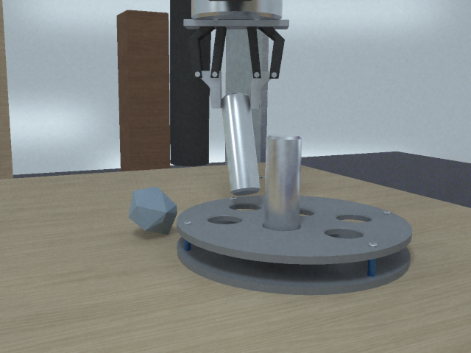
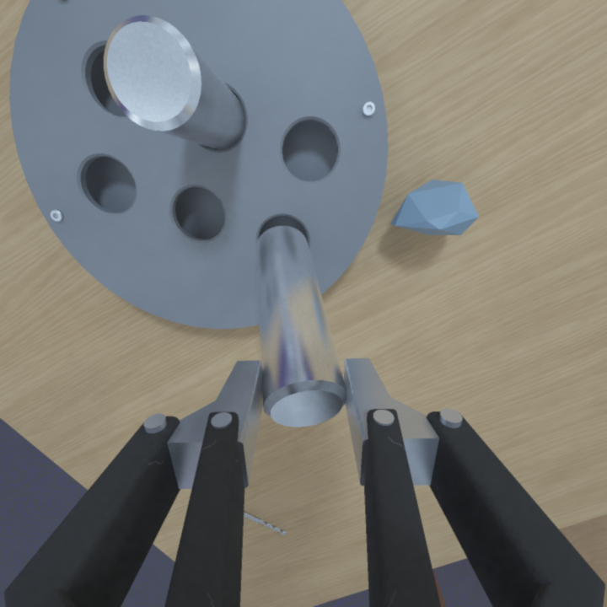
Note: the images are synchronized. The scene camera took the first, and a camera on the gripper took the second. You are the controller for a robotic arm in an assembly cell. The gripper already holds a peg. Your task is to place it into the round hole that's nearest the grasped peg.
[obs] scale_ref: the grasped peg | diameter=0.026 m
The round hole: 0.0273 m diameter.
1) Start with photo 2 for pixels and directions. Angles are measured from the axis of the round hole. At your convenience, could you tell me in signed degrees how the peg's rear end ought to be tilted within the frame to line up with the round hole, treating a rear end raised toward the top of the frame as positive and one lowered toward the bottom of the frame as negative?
+21°

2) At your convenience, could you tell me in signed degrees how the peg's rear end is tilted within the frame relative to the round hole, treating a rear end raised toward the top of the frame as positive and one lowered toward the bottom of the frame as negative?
-21°

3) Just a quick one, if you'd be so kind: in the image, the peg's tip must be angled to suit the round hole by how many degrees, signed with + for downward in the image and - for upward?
+21°

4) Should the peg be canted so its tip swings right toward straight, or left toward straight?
Right

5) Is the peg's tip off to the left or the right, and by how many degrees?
The left, 8°
